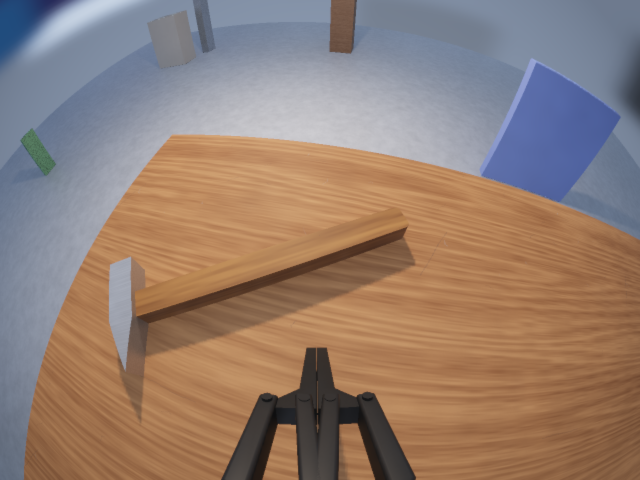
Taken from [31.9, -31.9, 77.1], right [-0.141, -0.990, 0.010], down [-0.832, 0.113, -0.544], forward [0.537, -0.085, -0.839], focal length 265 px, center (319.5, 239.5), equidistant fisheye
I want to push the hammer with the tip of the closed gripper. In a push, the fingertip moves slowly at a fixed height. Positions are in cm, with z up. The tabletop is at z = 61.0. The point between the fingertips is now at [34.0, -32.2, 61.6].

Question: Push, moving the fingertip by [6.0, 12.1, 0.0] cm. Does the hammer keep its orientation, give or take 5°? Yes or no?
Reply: No
